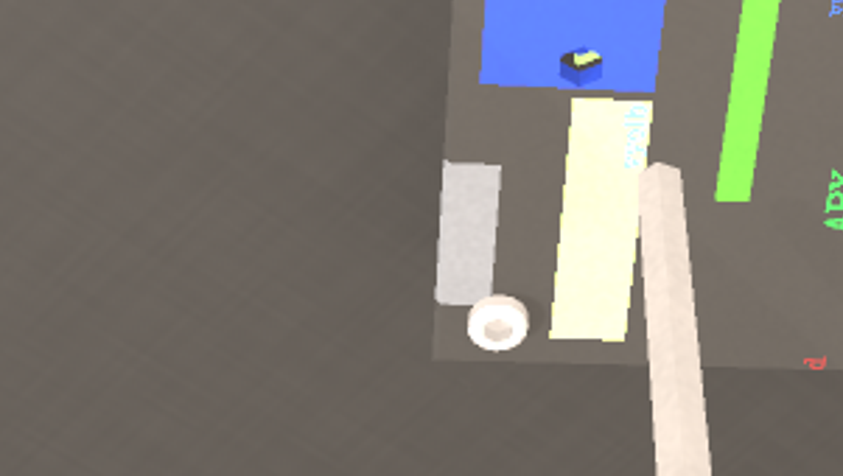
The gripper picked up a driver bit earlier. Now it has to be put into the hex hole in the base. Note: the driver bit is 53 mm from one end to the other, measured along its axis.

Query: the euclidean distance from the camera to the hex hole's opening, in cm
14.1 cm
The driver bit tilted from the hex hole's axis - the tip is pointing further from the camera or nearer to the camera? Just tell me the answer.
Nearer
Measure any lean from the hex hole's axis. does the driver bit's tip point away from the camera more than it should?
no
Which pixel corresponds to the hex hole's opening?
(581, 66)
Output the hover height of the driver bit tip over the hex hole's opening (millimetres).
15 mm
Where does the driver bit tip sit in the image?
(659, 179)
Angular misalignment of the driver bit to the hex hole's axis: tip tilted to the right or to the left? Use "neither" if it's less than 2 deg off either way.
neither
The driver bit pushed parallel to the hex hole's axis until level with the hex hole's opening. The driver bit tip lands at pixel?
(651, 63)
